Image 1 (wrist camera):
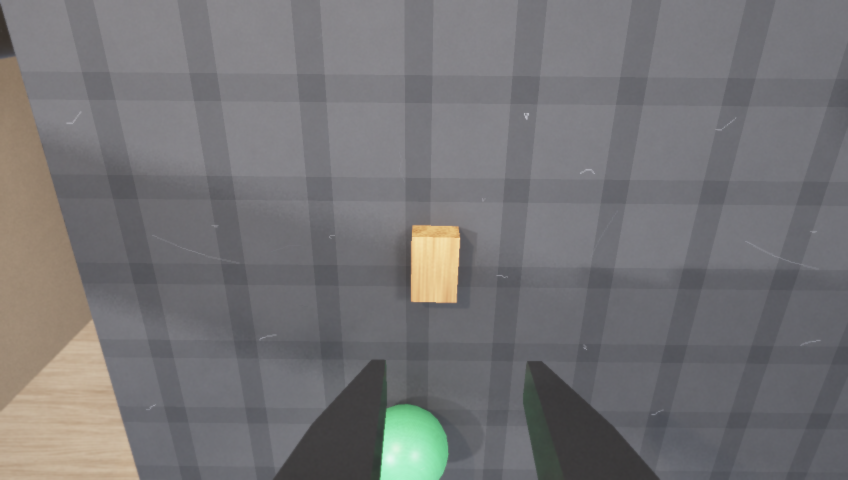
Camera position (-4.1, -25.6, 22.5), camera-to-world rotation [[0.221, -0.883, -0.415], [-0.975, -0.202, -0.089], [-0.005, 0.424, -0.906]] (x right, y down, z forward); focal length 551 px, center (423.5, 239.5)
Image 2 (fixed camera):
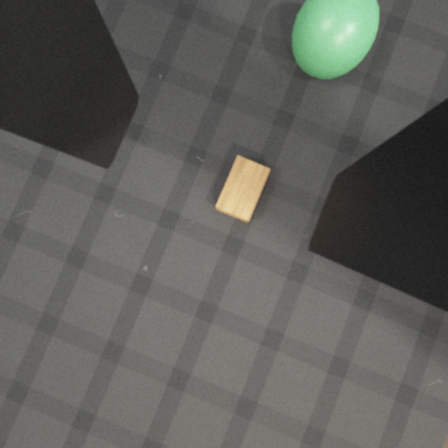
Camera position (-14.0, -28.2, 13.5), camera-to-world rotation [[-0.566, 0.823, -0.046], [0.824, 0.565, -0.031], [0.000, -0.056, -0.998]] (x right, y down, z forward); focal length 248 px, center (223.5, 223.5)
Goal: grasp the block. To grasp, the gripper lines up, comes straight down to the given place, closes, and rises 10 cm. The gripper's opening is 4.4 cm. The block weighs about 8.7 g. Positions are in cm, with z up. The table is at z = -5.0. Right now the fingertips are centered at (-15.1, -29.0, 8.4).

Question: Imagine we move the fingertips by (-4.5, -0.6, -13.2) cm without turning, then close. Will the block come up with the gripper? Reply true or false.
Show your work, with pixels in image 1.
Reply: Open fingertips: (396, 290) and (473, 291)
Their height above the table: 0.2 cm
Way in: clear.
The fingers overlap it by 1.3 cm from their tips.
Width at the pads: 2.4 cm
Once gripped, the pads press on it head-on.
Weight: about 8.7 g
Center of mass: (434, 264), 1.7 cm horizontally from the middle of where it's gripped
The pads can hold that.
Answer: true

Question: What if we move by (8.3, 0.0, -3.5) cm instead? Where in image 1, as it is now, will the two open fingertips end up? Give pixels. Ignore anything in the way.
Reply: (444, 102) and (584, 103)

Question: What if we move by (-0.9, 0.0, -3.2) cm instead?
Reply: (387, 344) and (503, 345)
